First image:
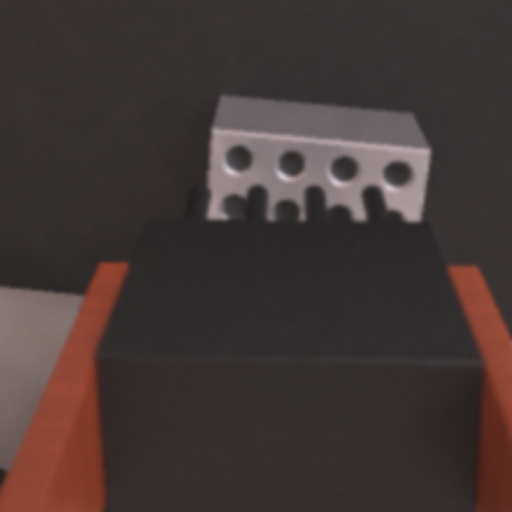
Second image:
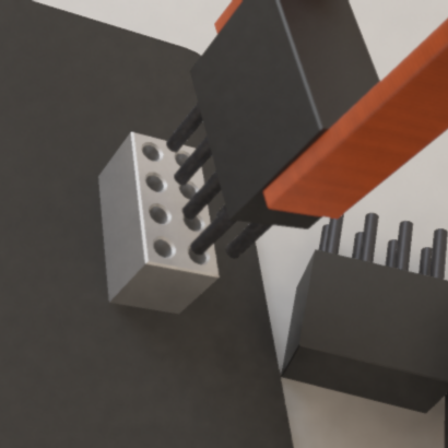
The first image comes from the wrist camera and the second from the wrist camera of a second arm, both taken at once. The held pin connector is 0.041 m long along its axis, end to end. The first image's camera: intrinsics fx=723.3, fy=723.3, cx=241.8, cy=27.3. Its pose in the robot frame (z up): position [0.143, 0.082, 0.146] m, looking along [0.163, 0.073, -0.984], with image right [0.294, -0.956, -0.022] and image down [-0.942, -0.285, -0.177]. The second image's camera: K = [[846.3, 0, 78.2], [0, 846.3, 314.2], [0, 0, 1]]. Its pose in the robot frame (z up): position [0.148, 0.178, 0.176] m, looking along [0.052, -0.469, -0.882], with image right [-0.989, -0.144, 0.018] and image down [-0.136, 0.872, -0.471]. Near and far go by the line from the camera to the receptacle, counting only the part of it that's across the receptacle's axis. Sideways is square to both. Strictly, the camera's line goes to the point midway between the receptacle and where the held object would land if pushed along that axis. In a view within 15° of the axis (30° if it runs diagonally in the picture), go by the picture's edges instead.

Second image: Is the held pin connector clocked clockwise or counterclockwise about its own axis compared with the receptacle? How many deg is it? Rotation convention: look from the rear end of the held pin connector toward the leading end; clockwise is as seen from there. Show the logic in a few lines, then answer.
Across its leading end, its midline runs from (188, 144) to (216, 255)
Matched to the receptacle, that would run from (193, 145) to (210, 254)
So it's rolled about 6° counterclockwise
So: 6° counterclockwise

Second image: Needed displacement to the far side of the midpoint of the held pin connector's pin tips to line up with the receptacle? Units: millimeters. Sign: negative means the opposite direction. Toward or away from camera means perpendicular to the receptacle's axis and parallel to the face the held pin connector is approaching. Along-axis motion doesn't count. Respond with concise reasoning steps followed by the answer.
The second image: leading end at (201, 197), receptacle at (174, 201)
The first image: leading end at (286, 220), receptacle at (315, 192)
Let g be the gap along the axis, d the offset away from the second image's camera, and s the offset to the right in the second image
s ≈ 3.5 mm
In the second image it looks 4.1 mm out along the axis: 0.73 g + 0.68 d - 0.01 s = 4.1
In the first image it looks -4.4 mm across the axis (right is positive): 0.64 d - 0.77 s = -4.4
Solving: g = 8.1 mm, d = -2.7 mm
So: 2.7

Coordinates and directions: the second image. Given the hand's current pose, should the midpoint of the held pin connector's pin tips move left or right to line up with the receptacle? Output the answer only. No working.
Left
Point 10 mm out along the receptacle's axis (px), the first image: (318, 224)
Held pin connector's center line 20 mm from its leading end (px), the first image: (286, 303)
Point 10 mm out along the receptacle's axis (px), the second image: (199, 173)
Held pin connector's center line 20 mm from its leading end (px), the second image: (259, 135)
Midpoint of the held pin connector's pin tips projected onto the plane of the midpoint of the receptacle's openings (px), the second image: (181, 219)
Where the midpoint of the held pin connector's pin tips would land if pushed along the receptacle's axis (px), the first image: (286, 195)

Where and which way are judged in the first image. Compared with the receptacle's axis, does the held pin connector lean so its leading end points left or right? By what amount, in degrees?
0°
